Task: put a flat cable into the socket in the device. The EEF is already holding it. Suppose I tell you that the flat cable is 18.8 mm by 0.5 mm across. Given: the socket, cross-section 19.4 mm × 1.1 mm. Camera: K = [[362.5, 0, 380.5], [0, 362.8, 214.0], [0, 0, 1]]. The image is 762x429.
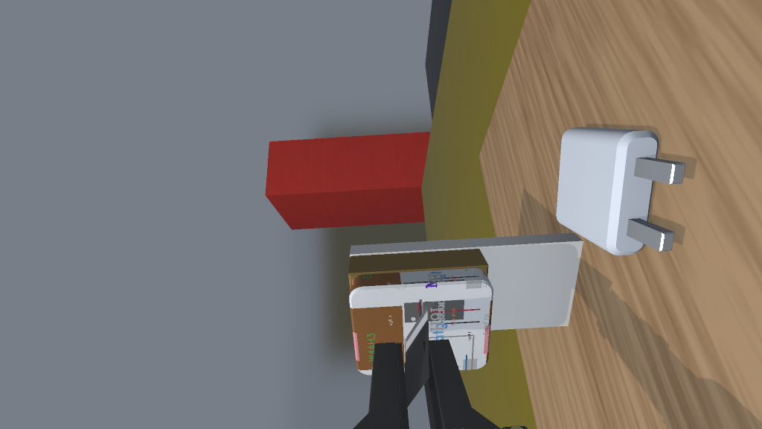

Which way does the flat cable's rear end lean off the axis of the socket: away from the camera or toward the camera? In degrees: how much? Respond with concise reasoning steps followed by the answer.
If it were straight, the flat cable would be seen about 40° from end-on
It's seen about 34° from end-on
Its rear end leans 40 - 34 = 6° toward the camera, so its leading end points away from the camera
Final answer: 6° toward

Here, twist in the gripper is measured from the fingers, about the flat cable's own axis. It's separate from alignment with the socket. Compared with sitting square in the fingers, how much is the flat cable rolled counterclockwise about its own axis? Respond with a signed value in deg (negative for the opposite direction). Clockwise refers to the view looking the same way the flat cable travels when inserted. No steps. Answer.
-30

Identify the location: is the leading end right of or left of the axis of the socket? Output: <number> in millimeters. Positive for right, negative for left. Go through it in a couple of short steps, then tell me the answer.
Leading end at [417, 322], socket at [421, 318]
Gap along the axis ≈ 2.3 mm
Pushed straight in, it lands at [416, 318]
Its miss has a component of 5.0 px left
Scale that way ≈ 2.25 px/mm
Offset = 5.0 / 2.25 = 2.2 mm
Final answer: -2.2

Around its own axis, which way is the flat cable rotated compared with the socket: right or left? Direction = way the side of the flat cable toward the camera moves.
right

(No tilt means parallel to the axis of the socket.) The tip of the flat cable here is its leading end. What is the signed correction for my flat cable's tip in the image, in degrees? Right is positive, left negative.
-6°

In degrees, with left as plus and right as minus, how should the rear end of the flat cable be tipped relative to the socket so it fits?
-6°

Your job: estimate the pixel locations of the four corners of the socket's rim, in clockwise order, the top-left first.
[420, 300], [422, 299], [423, 335], [420, 335]

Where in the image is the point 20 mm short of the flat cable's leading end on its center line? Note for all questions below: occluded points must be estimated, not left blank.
[416, 352]

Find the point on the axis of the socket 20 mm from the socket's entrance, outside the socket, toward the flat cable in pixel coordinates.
[427, 351]

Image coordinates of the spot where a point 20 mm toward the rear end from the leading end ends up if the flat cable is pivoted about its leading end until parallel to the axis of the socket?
[422, 356]
